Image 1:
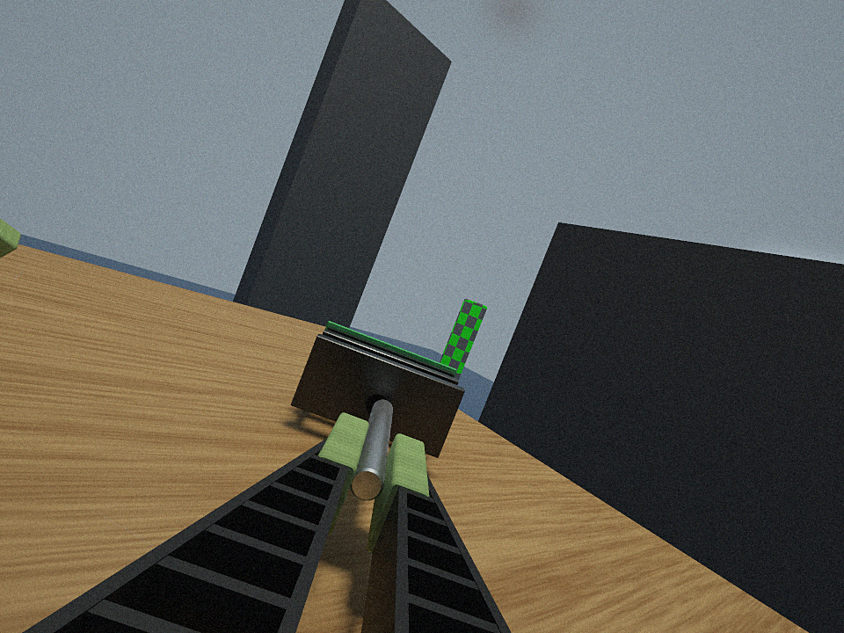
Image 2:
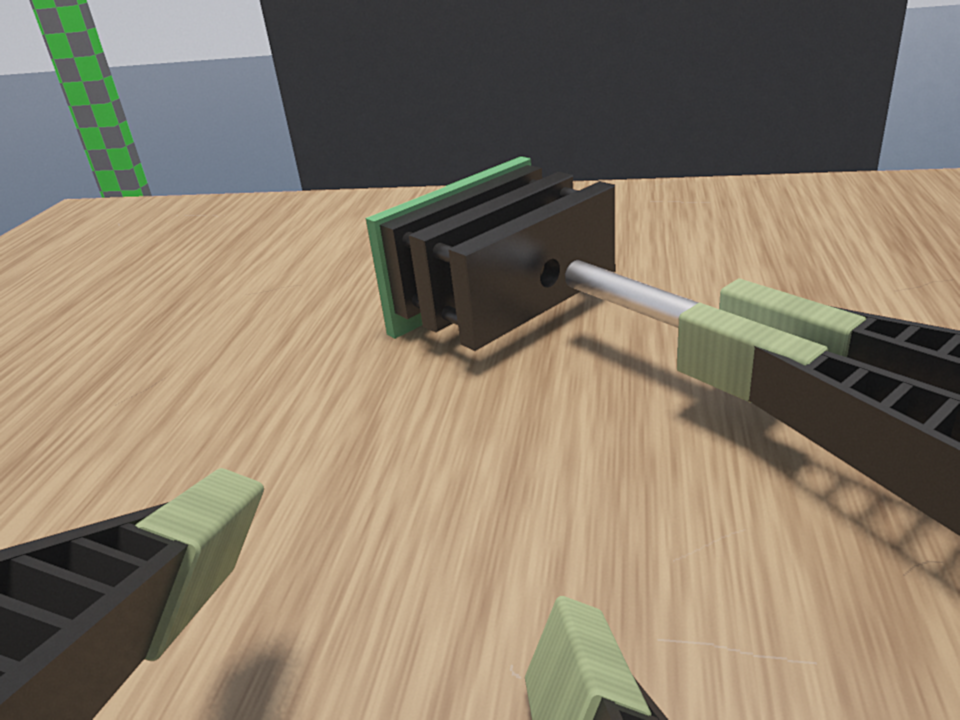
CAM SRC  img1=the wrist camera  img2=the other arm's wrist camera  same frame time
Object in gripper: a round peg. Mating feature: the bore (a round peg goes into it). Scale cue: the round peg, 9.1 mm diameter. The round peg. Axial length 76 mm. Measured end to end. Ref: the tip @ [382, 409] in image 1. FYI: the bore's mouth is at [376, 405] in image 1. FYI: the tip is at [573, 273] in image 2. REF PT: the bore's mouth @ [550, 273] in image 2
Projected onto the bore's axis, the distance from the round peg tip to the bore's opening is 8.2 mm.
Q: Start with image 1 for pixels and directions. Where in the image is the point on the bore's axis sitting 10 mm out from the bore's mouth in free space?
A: [376, 411]
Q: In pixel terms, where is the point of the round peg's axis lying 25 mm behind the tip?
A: [379, 427]
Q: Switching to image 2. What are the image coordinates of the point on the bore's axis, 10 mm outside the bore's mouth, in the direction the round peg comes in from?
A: [572, 281]
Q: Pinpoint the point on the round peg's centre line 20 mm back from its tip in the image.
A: [620, 290]
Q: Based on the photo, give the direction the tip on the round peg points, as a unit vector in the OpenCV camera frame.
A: [-0.65, -0.34, 0.68]
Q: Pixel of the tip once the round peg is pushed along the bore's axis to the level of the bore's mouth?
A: [555, 267]
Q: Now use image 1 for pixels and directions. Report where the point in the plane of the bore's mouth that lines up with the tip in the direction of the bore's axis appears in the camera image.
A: [383, 404]
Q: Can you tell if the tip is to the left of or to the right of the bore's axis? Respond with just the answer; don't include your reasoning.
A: right
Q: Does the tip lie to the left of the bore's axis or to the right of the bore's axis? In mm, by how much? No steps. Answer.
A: right, 2.8 mm
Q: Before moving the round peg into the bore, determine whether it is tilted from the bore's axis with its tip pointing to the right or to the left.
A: right
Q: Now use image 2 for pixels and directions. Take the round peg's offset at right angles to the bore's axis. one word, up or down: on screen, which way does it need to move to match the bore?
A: down
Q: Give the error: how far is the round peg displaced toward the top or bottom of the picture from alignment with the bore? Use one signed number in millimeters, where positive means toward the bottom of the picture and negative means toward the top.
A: -2.5 mm
